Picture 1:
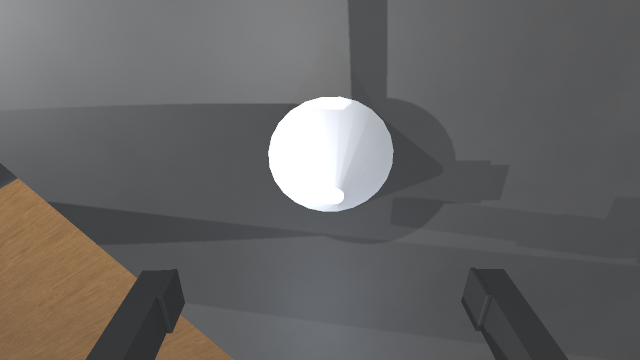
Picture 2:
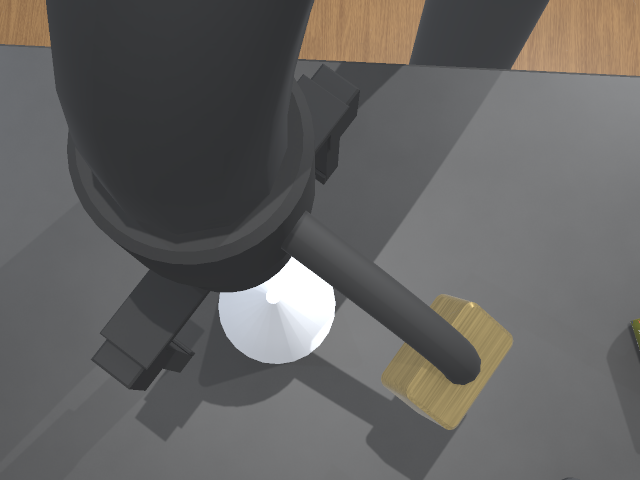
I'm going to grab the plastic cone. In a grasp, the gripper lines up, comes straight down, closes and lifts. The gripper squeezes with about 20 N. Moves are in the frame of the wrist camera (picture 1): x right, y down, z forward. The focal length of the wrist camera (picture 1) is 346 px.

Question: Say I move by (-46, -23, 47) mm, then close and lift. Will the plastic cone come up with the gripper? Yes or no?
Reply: No

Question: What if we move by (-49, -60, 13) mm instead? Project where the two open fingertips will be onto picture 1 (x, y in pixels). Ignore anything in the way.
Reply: (71, 127) and (330, 128)

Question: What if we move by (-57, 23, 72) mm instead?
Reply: (132, 288) and (314, 287)

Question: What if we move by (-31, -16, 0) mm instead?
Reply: (96, 241) and (380, 240)

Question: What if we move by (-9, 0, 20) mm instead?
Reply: (179, 271) and (424, 270)

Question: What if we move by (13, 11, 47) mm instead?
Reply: (244, 279) and (451, 278)

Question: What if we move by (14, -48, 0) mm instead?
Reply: (221, 154) and (504, 154)

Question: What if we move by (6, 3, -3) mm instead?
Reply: (194, 295) and (483, 294)
